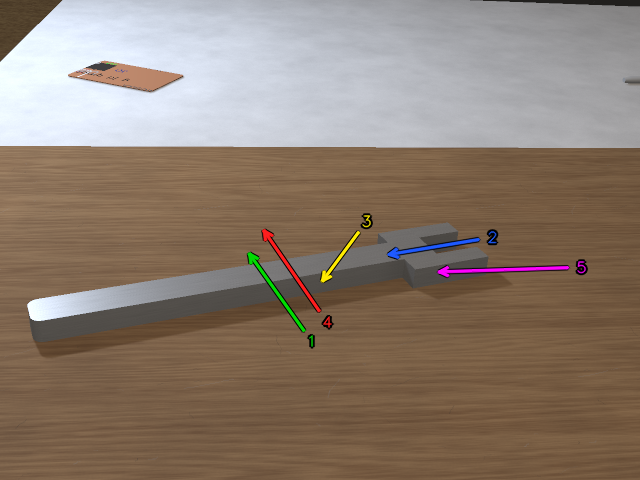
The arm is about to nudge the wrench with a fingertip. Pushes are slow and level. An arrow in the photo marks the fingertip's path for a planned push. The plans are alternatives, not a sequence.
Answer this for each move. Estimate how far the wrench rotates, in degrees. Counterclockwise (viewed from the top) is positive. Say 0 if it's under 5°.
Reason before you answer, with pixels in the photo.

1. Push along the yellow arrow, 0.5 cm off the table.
Center of mass: (289, 278)
Path: (358, 232) to (322, 280)
Looking along the push, its line passes 1.7 cm left of the center of mass.
Pushing on the left turns it clockwise.
Answer: -11

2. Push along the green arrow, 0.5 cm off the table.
Center of mass: (289, 278)
Path: (303, 330) to (249, 254)
Looking along the push, its line passes 1.1 cm left of the center of mass.
Pushing on the left turns it clockwise.
Answer: -23
